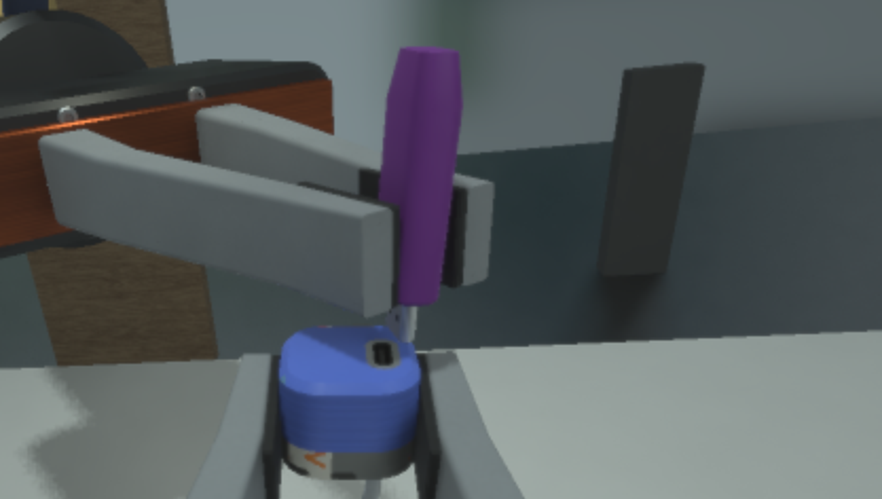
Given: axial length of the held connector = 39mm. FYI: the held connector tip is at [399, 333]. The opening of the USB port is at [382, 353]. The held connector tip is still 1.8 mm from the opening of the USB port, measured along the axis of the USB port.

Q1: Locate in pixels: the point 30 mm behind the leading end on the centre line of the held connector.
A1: [420, 124]

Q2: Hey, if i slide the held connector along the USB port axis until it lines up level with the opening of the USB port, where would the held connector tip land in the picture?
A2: [398, 343]

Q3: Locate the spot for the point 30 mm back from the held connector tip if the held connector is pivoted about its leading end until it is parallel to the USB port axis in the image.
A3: [411, 125]

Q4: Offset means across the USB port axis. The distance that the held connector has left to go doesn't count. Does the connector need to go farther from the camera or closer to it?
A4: Closer to the camera, by 4 mm.

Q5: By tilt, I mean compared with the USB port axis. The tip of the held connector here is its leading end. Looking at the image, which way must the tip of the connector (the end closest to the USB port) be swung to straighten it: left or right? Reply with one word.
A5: right

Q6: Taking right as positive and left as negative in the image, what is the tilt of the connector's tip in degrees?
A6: -2°

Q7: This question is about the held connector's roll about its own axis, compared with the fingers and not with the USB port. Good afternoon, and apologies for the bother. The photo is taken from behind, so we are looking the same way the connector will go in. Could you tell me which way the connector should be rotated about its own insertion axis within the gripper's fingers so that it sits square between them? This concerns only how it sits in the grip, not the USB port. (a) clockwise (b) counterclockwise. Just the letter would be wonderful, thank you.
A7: b

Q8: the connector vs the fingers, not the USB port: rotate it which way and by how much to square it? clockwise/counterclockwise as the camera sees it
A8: counterclockwise, 21°

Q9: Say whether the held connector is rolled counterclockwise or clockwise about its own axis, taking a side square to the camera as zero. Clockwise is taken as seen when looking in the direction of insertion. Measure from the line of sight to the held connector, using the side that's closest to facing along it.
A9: counterclockwise
